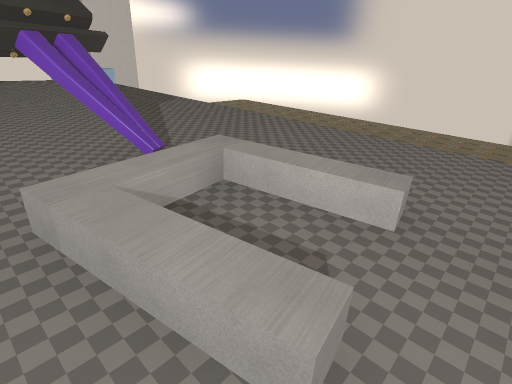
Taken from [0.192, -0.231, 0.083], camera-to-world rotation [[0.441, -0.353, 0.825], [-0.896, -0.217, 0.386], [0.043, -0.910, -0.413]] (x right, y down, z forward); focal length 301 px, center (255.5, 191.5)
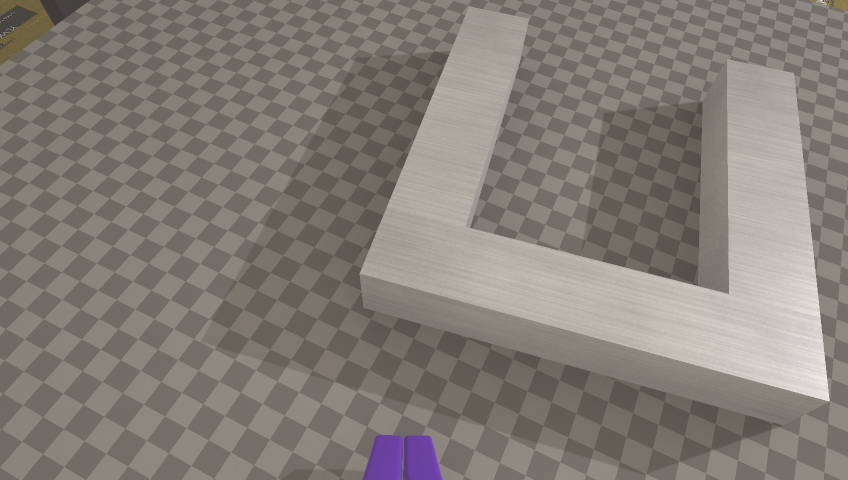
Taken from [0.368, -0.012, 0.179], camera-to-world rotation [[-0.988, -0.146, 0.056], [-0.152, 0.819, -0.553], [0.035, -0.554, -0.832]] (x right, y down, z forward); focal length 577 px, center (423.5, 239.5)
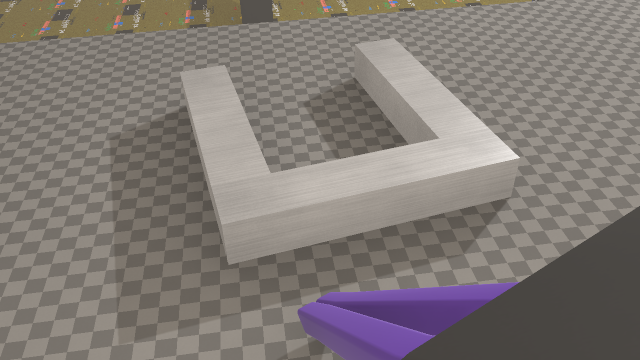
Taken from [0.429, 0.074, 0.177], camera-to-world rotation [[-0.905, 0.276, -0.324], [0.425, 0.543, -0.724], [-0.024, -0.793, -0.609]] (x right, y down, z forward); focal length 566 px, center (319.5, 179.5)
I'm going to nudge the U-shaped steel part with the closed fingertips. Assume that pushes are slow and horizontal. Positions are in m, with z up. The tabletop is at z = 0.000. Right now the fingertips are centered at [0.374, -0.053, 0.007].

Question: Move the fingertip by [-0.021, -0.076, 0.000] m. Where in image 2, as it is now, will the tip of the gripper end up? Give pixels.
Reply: [496, 242]

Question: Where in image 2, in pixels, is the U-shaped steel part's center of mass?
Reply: [594, 206]

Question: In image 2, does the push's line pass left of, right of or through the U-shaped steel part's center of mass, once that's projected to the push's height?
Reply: Left of it

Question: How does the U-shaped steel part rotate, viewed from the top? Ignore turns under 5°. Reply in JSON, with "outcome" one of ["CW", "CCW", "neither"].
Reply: {"outcome": "CW"}

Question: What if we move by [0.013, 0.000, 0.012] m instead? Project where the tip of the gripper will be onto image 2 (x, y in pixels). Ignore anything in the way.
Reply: [356, 431]

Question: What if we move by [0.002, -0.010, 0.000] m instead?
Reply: [401, 413]
